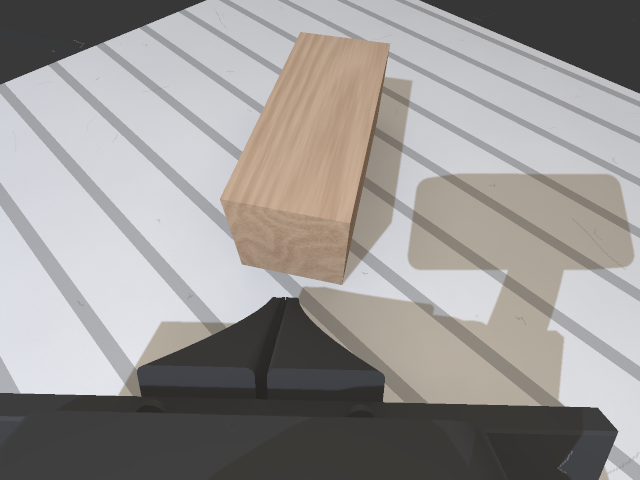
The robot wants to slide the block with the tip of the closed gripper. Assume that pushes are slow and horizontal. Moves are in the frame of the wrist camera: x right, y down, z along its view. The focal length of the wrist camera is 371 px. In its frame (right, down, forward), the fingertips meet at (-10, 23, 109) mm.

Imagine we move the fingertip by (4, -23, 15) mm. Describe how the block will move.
It slides along with almost no turn.

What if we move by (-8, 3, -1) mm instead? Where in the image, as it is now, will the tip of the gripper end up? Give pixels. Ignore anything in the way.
(257, 331)

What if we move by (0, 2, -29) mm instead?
(273, 355)
